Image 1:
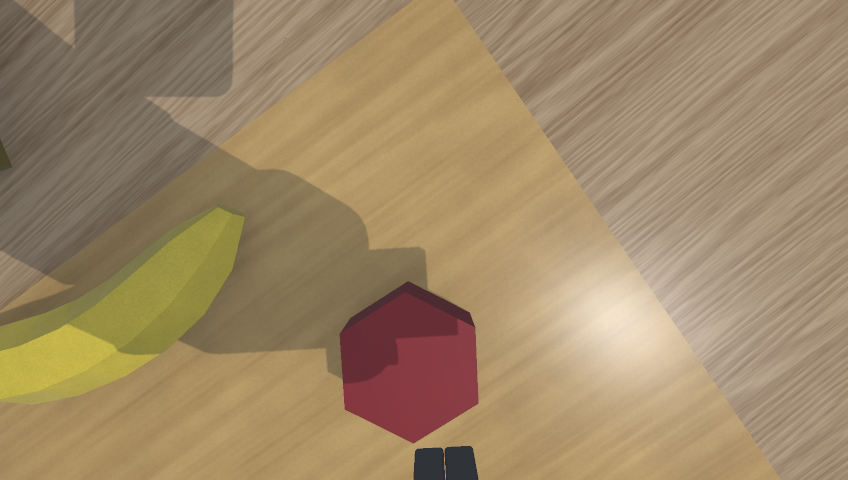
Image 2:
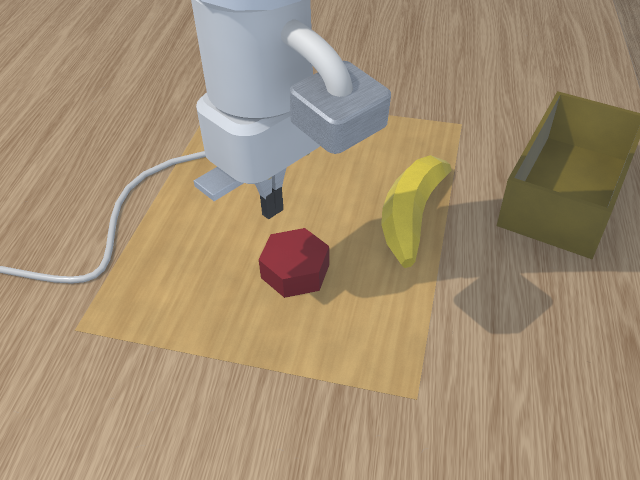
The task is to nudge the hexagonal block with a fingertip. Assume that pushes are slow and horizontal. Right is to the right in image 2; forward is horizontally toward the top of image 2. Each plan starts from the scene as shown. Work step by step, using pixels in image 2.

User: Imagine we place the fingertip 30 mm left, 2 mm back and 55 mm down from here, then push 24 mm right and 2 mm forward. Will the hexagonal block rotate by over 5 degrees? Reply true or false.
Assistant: Center of mass: (294, 262)
Path: (239, 264) to (270, 261)
The line of the push goes through the center of mass.
That leaves almost no lever to turn it.
Answer: false

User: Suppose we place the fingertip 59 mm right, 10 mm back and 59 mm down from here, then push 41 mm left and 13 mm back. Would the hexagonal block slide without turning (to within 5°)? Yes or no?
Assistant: Center of mass: (294, 262)
Path: (352, 273) to (299, 286)
Looking along the push, its line passes 25 mm left of the center of mass.
Pushing on the left turns it clockwise.
Answer: No

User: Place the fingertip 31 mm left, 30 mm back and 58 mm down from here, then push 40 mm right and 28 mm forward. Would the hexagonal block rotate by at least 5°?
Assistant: Center of mass: (294, 262)
Path: (236, 294) to (290, 266)
Looking along the push, its line passes 1 mm right of the center of mass.
That leaves almost no lever to turn it.
Answer: No.
